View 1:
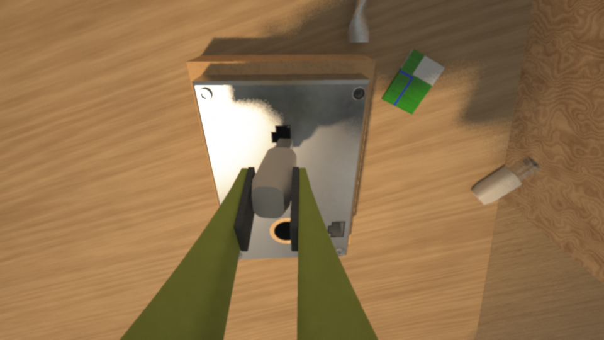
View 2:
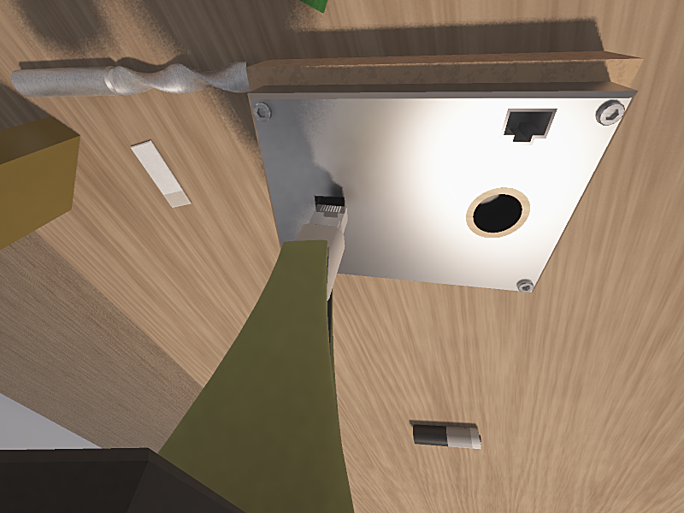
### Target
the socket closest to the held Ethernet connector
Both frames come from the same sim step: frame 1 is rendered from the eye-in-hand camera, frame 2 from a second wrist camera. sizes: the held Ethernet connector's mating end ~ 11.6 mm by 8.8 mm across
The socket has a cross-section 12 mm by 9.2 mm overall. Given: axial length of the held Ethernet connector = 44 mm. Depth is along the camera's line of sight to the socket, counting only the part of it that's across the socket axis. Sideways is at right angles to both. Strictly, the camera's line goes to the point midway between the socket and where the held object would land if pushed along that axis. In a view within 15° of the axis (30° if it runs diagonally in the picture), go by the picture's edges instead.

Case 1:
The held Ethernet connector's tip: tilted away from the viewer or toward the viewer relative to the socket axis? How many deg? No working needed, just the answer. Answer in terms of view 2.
Toward, 8 degrees
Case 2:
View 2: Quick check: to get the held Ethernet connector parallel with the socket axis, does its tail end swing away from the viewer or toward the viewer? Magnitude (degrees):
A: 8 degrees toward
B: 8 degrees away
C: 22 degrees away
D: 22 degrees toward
A
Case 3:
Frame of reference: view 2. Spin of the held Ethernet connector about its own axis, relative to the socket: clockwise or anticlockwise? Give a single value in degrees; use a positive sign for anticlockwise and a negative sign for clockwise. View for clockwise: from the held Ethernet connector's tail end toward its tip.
0
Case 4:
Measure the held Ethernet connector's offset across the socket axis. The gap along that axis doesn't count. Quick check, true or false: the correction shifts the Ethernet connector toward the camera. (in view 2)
False
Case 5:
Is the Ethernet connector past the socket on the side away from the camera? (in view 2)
No
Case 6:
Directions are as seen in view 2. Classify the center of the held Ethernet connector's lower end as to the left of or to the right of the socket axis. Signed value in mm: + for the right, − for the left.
2
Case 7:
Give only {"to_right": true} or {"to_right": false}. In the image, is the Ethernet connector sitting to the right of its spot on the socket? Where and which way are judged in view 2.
{"to_right": true}
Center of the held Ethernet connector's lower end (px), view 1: x=286, y=149
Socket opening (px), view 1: x=283, y=137
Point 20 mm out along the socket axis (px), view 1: x=282, y=155
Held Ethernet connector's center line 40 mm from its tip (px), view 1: x=270, y=196
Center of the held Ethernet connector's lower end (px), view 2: x=332, y=212
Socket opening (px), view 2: x=329, y=204
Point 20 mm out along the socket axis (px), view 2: x=318, y=231
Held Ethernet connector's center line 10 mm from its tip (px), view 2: x=326, y=228
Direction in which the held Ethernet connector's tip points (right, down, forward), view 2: [0.22, -0.72, 0.66]
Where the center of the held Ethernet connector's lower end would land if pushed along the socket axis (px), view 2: x=336, y=201
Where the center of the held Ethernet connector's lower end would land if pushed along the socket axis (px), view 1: x=286, y=142
